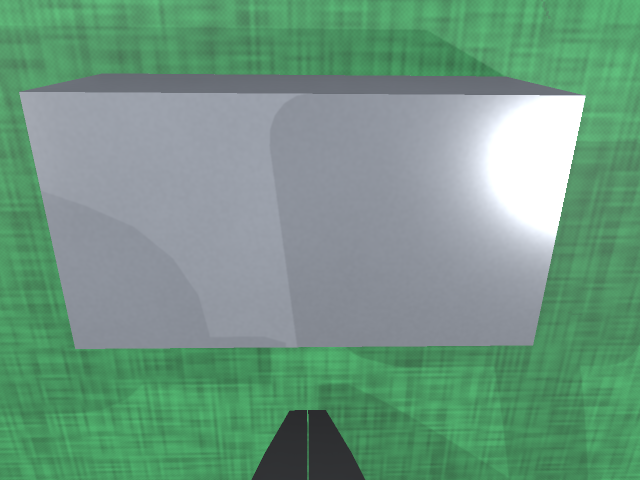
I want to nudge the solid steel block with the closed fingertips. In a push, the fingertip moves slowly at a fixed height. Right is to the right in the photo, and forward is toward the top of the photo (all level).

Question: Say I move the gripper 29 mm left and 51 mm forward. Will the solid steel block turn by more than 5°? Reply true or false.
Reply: true

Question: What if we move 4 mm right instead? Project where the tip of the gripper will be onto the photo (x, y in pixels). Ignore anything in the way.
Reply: [329, 432]

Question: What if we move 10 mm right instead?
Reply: [361, 431]

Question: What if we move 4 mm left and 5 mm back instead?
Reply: [287, 452]

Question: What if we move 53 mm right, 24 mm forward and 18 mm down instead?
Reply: [556, 276]
